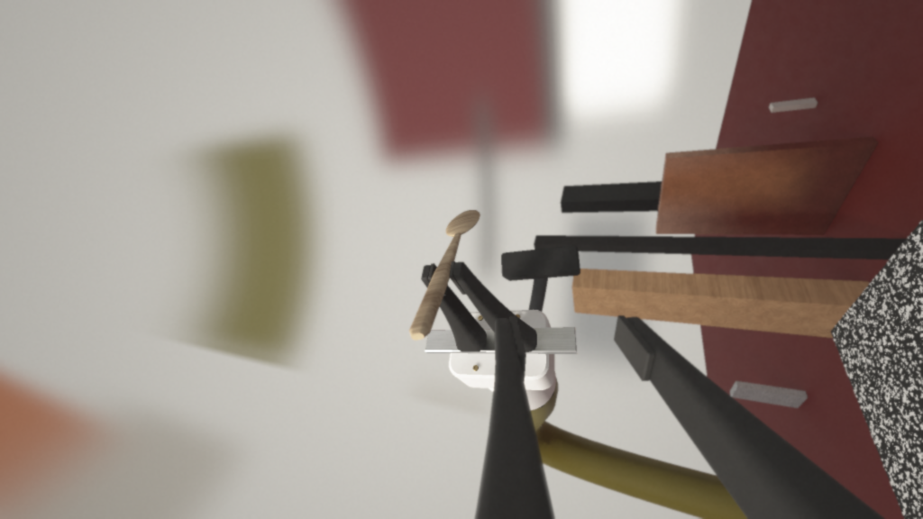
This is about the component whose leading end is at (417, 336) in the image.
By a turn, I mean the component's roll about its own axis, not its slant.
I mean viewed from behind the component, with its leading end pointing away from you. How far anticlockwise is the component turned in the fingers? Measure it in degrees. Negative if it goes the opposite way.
-8
